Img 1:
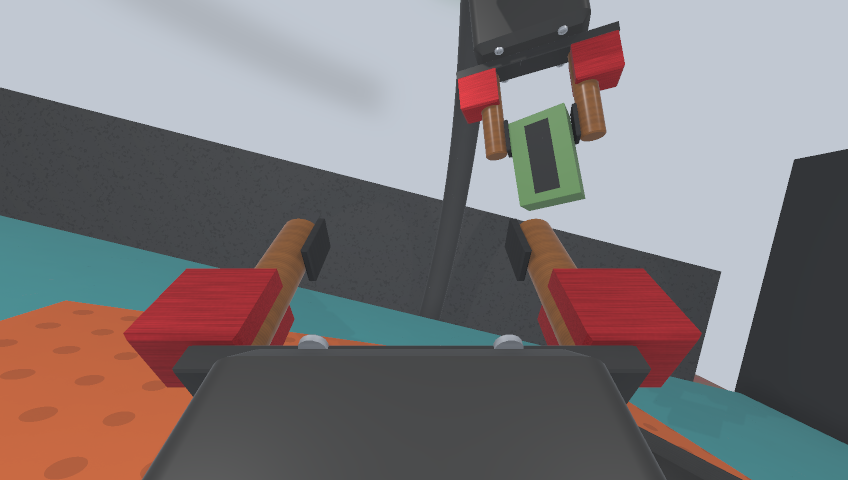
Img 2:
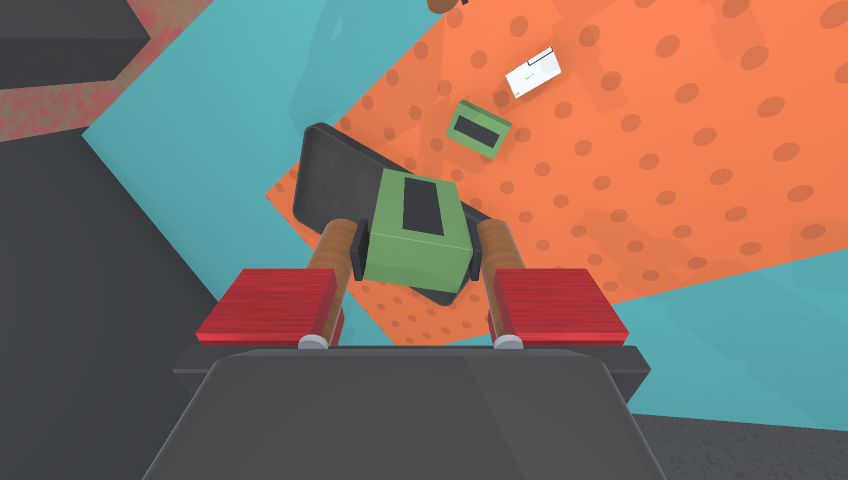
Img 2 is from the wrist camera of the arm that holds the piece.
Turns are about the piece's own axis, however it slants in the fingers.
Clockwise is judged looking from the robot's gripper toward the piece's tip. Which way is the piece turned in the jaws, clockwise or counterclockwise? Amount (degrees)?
13° clockwise

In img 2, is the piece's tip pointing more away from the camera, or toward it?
Away
